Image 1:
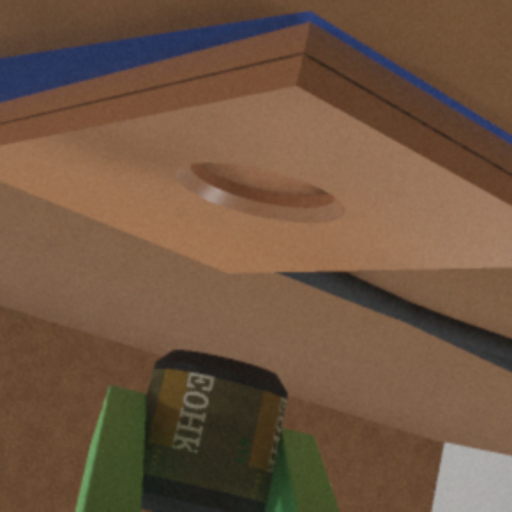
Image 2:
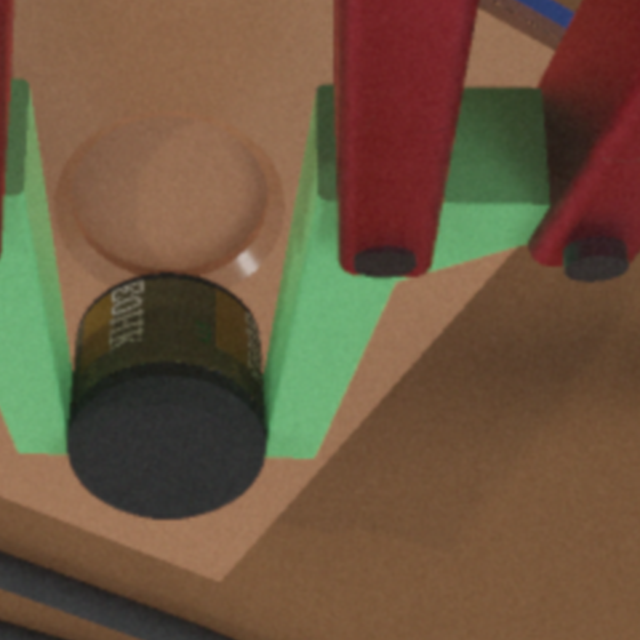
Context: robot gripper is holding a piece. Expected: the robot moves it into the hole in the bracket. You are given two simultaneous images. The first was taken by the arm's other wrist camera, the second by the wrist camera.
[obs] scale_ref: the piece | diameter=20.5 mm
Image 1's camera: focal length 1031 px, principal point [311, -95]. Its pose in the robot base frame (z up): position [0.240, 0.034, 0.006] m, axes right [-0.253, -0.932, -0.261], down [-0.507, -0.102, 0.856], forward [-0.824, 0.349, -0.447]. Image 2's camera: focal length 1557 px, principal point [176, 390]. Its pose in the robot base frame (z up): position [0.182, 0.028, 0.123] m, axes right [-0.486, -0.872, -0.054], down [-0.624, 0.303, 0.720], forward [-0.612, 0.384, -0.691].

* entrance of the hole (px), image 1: [260, 194]
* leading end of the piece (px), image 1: [224, 363]
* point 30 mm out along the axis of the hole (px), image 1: [215, 389]
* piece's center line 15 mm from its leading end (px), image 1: [199, 474]
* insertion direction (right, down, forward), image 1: [0.20, -0.84, 0.51]
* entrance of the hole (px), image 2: [169, 210]
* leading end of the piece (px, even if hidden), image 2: [168, 334]
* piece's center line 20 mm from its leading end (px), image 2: [166, 459]
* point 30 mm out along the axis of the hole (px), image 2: [166, 366]
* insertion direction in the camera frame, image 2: [0.01, -0.66, 0.75]
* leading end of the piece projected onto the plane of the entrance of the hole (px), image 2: [170, 199]
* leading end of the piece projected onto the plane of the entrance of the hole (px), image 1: [263, 192]
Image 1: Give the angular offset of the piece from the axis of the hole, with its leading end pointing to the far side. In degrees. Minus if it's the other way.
-0.3
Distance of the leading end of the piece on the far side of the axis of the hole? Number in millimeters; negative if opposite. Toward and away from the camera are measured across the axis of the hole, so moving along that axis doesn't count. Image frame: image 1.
-1.7
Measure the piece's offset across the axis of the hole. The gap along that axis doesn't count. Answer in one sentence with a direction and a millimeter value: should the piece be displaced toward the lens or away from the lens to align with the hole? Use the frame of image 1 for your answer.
It should be displaced 1.7 mm away from the lens.
